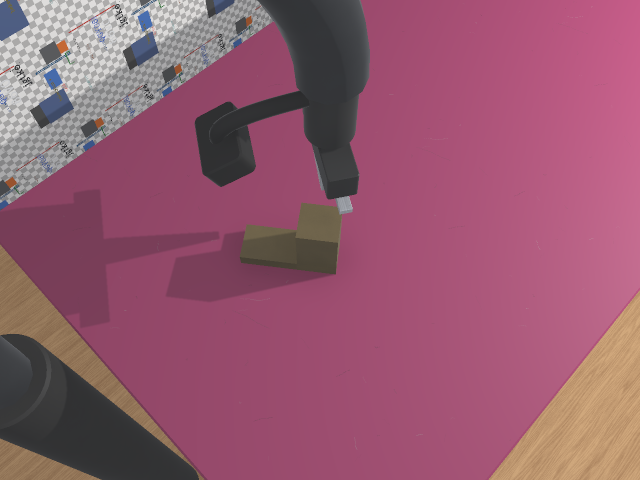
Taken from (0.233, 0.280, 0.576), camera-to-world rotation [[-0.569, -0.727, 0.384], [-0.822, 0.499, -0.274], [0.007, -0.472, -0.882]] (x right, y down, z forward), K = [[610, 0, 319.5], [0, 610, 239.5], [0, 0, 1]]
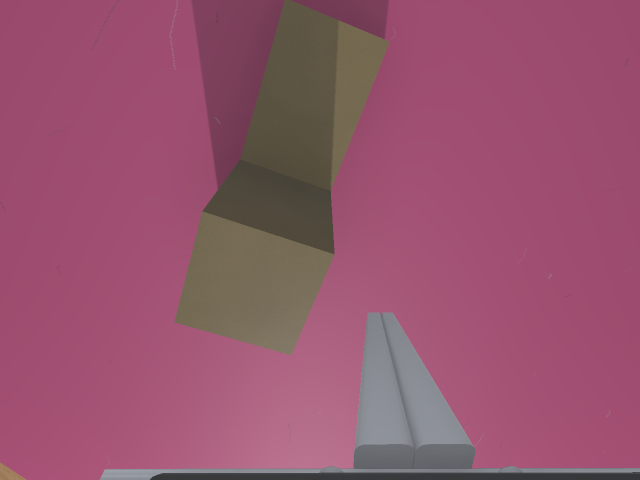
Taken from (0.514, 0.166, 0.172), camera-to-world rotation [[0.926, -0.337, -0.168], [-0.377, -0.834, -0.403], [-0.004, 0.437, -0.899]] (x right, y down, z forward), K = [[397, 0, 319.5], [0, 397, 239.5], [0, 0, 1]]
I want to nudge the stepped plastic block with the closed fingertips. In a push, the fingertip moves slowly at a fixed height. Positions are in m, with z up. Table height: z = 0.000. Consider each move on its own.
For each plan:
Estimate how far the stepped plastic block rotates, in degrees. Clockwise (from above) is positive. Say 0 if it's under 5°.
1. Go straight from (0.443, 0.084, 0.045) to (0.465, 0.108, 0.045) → 0
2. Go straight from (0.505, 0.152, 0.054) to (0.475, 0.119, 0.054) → 0
